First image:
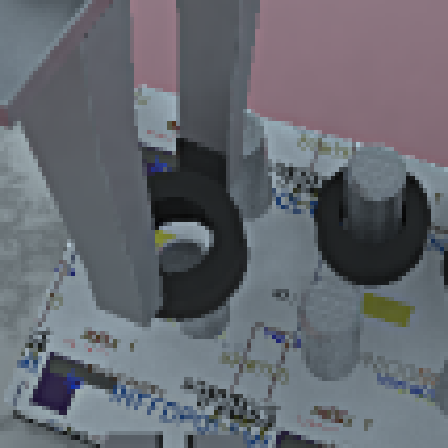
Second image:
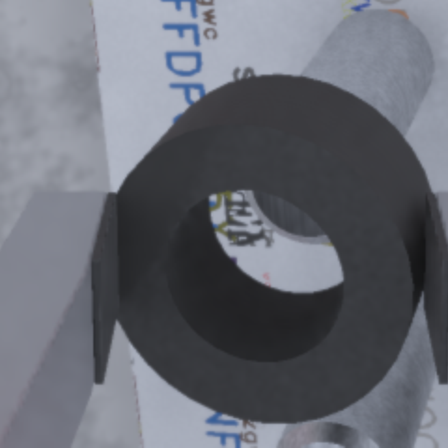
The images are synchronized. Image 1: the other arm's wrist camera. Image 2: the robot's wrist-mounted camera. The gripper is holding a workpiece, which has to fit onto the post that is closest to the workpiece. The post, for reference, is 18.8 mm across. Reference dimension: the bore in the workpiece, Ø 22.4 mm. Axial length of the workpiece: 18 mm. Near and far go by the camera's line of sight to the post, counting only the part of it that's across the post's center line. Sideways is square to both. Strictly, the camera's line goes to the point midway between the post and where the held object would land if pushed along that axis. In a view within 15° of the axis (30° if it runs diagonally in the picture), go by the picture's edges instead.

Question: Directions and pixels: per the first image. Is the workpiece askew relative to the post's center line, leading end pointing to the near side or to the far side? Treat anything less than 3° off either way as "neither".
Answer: neither
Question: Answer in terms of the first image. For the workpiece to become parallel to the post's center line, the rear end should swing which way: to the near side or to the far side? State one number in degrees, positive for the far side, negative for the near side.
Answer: 0
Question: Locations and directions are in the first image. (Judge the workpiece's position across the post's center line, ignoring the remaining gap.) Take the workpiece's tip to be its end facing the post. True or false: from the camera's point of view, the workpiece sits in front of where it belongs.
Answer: True
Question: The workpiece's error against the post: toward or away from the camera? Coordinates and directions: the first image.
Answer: Toward
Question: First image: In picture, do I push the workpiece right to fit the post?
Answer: No
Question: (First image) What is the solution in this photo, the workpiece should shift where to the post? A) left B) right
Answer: A
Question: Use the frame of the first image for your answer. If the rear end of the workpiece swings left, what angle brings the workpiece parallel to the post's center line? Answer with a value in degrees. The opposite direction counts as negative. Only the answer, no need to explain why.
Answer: 0
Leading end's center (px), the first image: (181, 256)
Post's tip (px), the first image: (181, 263)
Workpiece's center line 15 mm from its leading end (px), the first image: (173, 238)
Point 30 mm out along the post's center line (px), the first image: (165, 225)
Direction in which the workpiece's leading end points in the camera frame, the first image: [0.15, 0.37, 0.92]
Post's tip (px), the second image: (303, 186)
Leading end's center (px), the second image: (291, 213)
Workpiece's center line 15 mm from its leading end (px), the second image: (259, 265)
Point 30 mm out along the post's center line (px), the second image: (240, 290)
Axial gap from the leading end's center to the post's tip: 6.6 mm
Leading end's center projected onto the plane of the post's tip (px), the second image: (303, 193)
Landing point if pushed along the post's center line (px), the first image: (184, 264)
